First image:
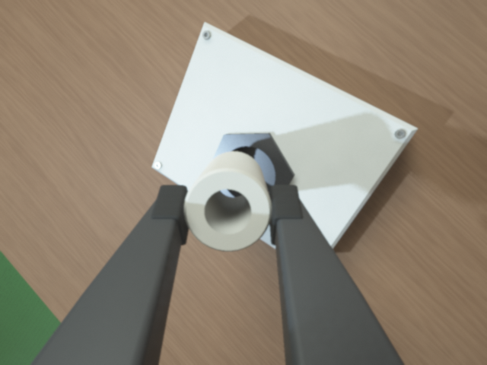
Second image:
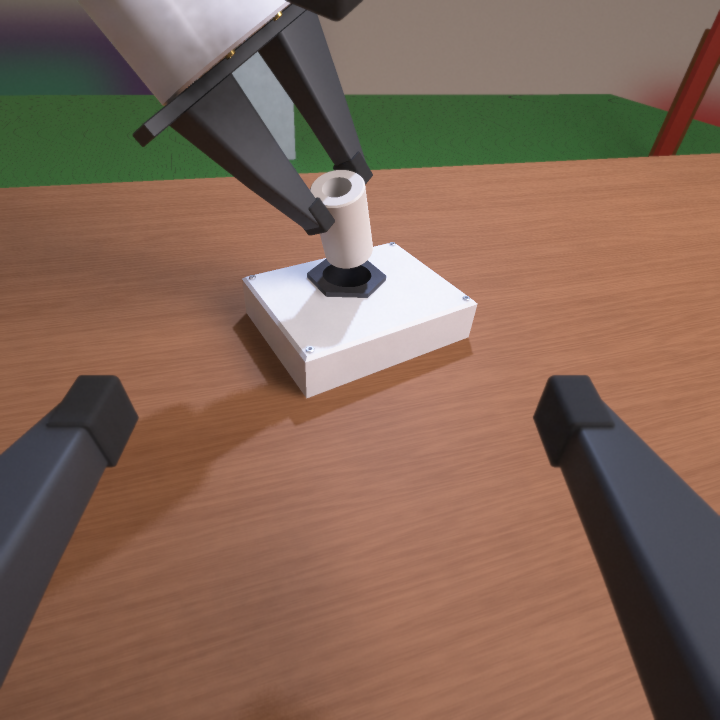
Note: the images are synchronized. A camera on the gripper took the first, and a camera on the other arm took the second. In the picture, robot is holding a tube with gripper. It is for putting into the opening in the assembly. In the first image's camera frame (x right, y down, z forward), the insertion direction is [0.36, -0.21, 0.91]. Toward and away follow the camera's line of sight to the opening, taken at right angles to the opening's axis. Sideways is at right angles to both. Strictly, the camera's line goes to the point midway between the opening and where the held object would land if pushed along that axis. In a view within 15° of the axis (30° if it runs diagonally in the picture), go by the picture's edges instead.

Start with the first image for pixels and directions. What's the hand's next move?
Swing the tube's rear end 10 deg up in the image and 19 deg away from the camera, pivoting on its leading end. Shift the tube 0.6 mm down in the image and 1.0 mm toward the camera. Then guide it straight in.
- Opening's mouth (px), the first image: (247, 174)
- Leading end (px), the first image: (233, 181)
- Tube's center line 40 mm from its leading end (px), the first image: (229, 205)
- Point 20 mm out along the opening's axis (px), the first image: (233, 183)
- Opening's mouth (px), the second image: (347, 274)
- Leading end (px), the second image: (348, 250)
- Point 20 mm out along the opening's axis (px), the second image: (348, 246)
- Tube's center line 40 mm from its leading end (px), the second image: (339, 199)
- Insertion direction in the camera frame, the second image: [-0.05, 0.76, 0.65]
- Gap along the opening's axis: 17.0 mm
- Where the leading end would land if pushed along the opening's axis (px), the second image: (347, 273)
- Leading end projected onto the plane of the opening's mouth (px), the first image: (245, 174)
